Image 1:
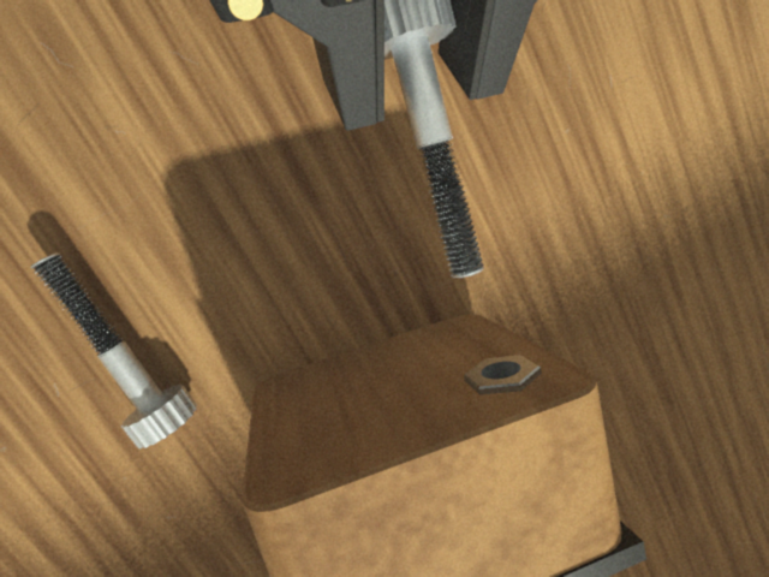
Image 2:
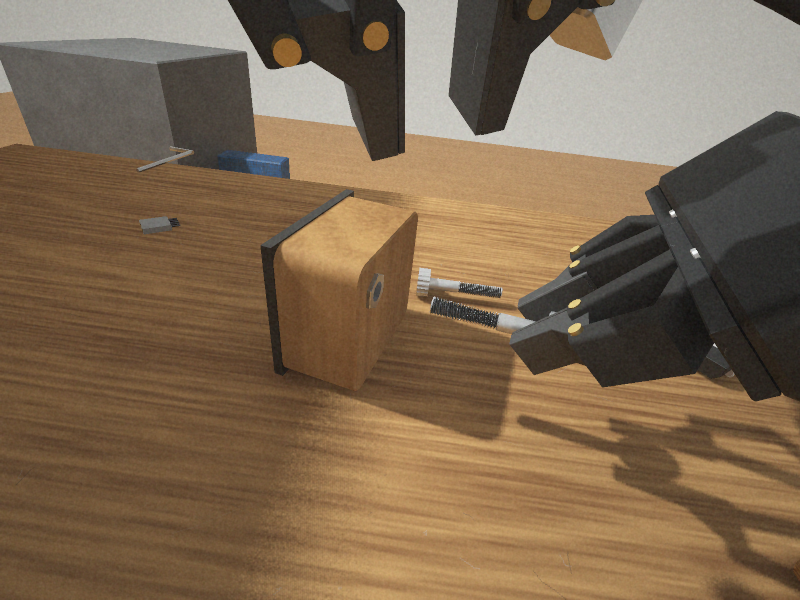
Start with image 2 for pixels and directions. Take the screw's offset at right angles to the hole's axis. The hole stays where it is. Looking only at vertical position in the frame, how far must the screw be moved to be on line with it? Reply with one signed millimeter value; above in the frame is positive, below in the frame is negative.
-0.9 mm
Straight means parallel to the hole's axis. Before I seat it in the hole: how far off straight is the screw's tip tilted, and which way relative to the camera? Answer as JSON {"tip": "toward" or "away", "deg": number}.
{"tip": "toward", "deg": 2}
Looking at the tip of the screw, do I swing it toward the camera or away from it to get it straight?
Away
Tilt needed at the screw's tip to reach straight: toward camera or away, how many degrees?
Away, 2°
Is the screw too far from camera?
Yes
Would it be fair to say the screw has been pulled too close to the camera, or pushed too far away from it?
pushed
